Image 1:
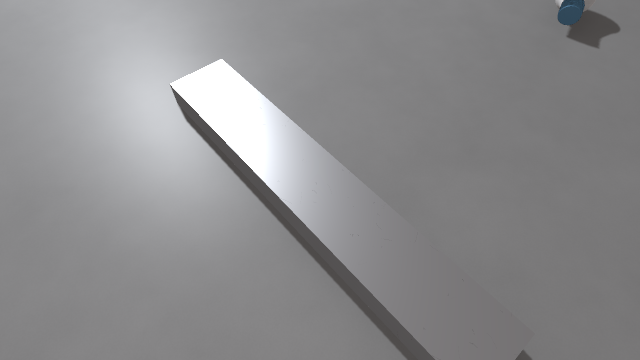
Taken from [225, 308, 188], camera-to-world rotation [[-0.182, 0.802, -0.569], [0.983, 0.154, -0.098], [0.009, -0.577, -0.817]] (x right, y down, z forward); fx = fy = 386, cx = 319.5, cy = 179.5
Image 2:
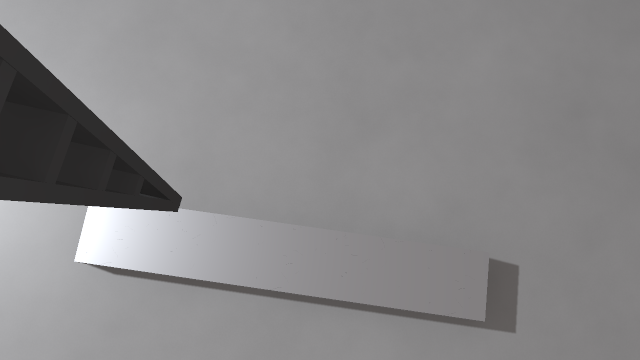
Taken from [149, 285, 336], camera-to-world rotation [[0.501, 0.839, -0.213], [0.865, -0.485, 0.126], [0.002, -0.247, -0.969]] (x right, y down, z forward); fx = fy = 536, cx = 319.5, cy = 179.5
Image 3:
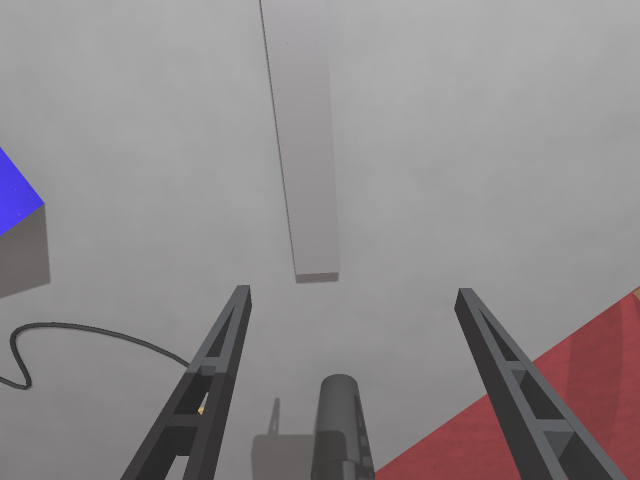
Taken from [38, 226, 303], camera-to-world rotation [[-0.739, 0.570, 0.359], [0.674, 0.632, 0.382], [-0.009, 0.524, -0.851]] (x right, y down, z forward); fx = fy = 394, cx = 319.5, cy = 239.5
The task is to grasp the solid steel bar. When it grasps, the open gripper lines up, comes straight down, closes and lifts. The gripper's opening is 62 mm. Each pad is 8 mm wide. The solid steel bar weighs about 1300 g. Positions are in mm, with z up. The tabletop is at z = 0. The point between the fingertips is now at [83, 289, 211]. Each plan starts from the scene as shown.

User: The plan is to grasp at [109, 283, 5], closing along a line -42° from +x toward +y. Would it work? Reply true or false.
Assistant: true

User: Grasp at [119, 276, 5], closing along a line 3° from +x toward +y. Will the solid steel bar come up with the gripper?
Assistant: No.

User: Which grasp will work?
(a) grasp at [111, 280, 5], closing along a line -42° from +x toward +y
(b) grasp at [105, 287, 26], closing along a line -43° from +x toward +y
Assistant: (a)

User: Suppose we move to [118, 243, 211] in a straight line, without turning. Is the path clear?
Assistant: Yes

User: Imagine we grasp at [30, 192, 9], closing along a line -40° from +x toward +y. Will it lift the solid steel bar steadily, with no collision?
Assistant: No.

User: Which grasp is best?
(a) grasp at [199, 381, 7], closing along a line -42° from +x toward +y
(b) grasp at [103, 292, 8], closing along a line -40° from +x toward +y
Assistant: (b)
